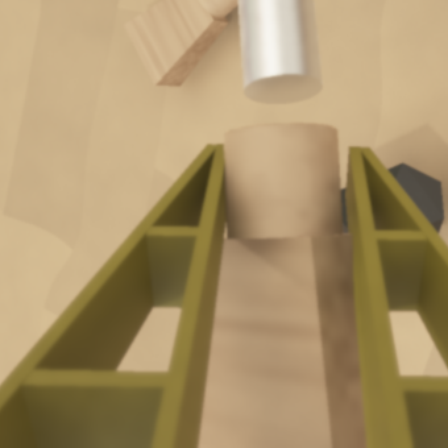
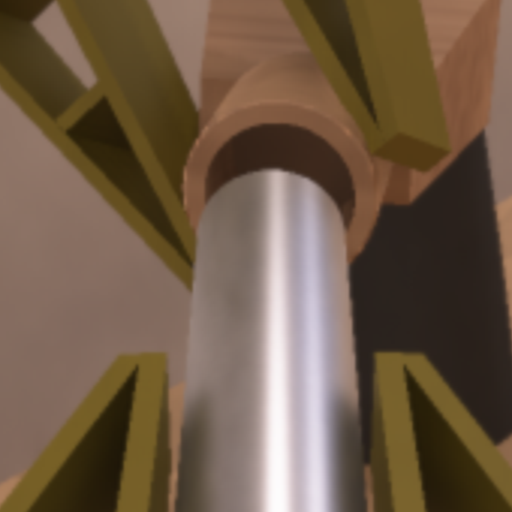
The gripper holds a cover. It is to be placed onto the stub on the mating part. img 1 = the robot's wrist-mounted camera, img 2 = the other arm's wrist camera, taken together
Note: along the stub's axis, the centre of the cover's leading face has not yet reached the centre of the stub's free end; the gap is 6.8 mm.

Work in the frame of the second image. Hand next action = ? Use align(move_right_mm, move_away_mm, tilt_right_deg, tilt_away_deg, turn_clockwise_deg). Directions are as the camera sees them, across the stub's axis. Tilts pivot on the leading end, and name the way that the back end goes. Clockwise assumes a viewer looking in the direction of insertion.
align(-0.7, 0.5, -9, -7, 0)
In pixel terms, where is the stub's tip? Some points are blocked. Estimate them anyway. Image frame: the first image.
[283, 89]
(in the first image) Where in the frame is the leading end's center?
[280, 130]
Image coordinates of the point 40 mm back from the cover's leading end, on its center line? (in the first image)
[291, 395]
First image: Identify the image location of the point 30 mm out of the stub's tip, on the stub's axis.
[298, 279]
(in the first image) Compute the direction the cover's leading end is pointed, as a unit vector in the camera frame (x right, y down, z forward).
[-0.04, -0.99, 0.13]
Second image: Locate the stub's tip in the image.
[271, 237]
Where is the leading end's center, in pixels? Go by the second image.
[279, 196]
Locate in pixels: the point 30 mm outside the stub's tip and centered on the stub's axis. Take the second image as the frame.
[271, 100]
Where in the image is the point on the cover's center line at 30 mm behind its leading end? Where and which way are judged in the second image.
[323, 103]
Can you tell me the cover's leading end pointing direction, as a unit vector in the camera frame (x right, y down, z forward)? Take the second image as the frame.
[-0.16, 0.42, -0.89]
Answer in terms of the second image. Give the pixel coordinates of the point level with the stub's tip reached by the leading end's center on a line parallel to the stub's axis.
[279, 231]
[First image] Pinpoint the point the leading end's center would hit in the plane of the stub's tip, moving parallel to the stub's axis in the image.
[277, 90]
